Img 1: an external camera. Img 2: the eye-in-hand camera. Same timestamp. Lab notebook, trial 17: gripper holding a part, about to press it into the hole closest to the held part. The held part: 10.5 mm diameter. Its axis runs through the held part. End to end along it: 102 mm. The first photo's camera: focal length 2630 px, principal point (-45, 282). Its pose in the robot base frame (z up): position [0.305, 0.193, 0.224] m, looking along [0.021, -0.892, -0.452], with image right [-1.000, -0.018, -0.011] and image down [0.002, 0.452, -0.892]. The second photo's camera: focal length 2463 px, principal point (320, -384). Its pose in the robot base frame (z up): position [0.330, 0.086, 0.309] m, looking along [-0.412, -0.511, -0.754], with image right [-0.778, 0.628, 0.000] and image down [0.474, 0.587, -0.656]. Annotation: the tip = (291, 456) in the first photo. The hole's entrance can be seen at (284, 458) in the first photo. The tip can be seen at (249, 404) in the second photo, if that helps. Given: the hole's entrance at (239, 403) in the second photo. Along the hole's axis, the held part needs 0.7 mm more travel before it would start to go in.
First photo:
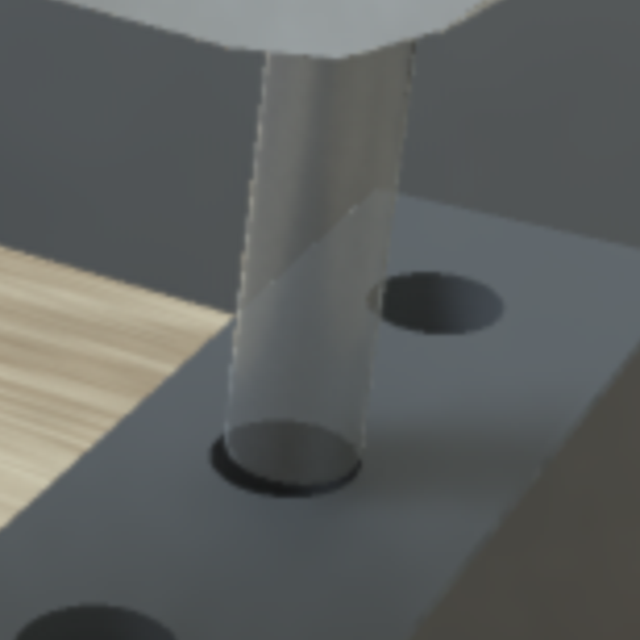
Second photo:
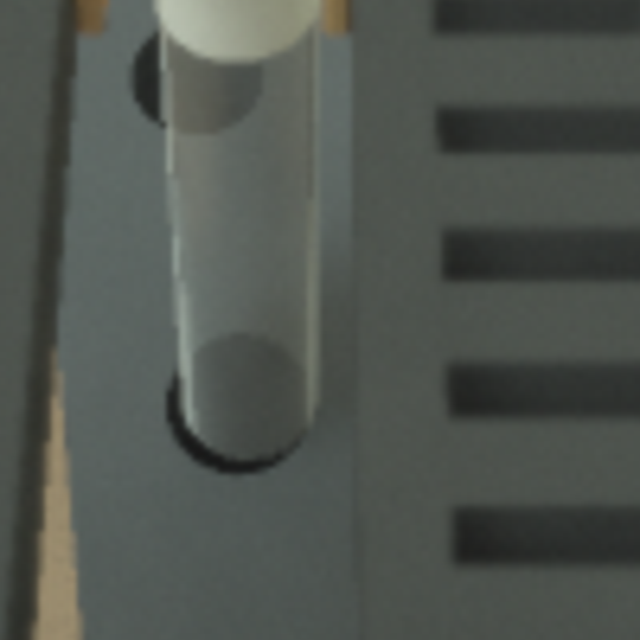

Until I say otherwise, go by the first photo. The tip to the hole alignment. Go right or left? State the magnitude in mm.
Left, 0.5 mm
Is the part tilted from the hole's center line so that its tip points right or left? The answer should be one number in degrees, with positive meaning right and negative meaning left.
-4
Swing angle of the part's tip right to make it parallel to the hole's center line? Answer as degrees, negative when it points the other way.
4
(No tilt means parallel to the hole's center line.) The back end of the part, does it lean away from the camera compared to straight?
Yes
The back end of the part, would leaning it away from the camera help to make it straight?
No
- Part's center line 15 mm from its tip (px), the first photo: (313, 273)
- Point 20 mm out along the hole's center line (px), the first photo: (297, 221)
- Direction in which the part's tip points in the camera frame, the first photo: [-0.06, 0.92, 0.38]
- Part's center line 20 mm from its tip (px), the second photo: (245, 263)
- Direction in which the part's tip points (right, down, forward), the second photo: [-0.01, 0.73, 0.68]
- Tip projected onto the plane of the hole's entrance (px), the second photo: (249, 407)
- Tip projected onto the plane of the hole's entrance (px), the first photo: (290, 463)
